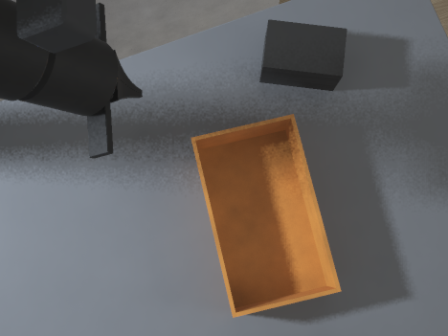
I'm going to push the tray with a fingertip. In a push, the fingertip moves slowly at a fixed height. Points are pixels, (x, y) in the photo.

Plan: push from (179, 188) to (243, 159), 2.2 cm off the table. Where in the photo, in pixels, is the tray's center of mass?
(261, 215)

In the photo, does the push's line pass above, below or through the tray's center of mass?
Above it

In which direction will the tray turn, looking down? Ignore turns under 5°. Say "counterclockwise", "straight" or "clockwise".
clockwise
